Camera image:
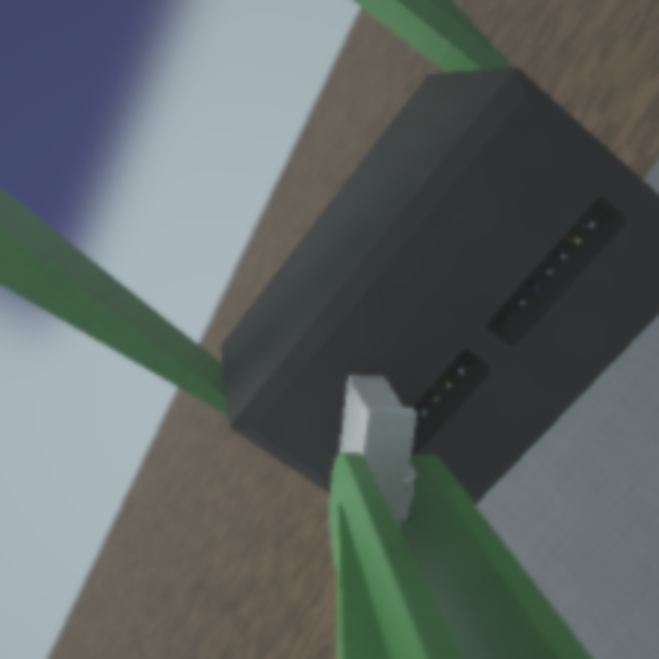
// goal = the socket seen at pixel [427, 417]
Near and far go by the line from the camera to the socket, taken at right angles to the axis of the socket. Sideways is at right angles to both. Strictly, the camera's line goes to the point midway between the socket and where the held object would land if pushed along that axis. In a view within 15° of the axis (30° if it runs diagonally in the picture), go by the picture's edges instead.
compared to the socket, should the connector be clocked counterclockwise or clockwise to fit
clockwise
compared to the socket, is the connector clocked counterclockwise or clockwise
counterclockwise
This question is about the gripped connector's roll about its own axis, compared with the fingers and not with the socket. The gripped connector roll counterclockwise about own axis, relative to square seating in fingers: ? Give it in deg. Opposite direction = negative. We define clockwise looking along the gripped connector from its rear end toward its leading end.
0
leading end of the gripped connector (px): [358, 445]
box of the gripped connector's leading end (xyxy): [333, 374, 385, 512]
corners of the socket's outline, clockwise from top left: [465, 347], [494, 369], [392, 481], [364, 462]
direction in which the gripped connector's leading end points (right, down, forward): [0.01, -0.35, 0.94]
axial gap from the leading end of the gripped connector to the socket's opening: 1.0 mm
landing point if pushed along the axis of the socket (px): [357, 442]
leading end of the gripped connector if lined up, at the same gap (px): [429, 419]
